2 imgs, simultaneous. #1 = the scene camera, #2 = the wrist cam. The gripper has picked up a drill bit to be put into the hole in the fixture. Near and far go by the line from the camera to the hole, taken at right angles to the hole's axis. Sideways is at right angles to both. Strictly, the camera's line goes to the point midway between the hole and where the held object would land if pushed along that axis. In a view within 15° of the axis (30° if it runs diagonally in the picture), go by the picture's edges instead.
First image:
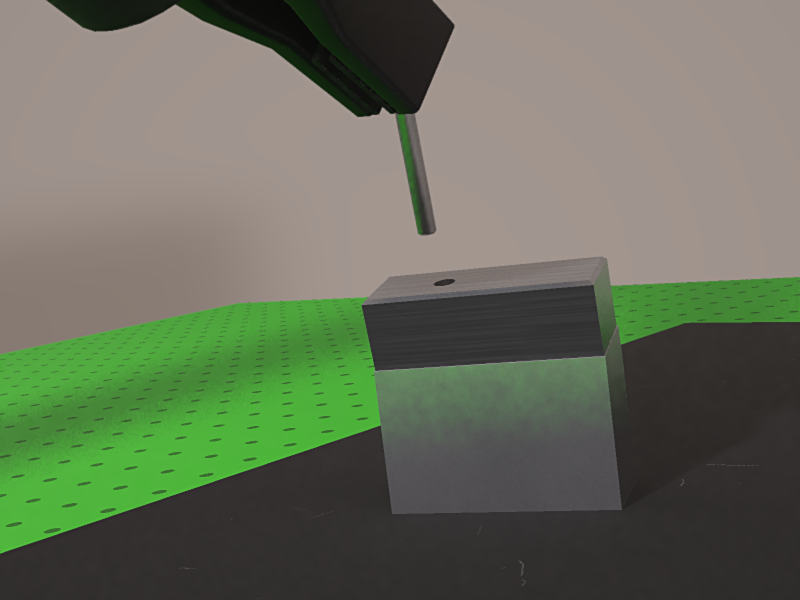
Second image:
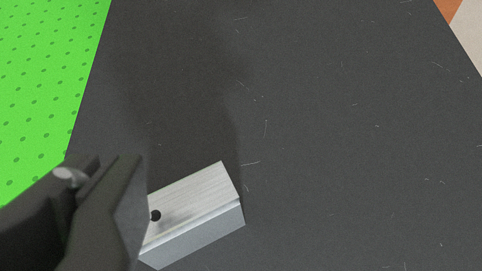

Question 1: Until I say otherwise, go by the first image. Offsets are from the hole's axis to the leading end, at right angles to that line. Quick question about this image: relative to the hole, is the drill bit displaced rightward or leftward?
It's displaced leftward.
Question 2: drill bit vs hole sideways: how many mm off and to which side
1.8 mm, left
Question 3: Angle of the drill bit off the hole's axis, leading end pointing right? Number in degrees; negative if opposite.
0.0
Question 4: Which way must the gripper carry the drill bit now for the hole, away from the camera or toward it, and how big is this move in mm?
Away from the camera, 1.5 mm.
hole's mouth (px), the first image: [444, 282]
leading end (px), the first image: [427, 233]
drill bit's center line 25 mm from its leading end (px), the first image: [407, 129]
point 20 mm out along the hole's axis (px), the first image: [429, 202]
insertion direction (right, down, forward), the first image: [0.19, 0.94, 0.28]
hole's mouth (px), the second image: [155, 215]
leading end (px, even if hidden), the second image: [146, 216]
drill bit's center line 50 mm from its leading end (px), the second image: [92, 188]
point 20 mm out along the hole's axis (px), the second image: [142, 208]
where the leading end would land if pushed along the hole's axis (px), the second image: [154, 220]
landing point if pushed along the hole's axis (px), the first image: [437, 285]
